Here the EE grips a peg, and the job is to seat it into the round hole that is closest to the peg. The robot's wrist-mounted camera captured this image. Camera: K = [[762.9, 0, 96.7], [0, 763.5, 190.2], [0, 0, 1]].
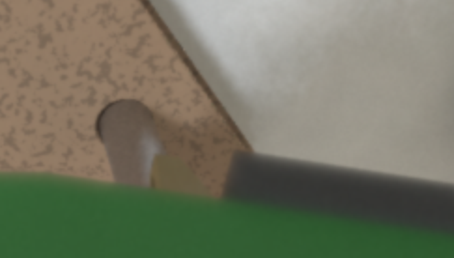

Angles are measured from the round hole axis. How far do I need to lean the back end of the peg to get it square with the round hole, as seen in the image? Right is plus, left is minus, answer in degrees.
-2°
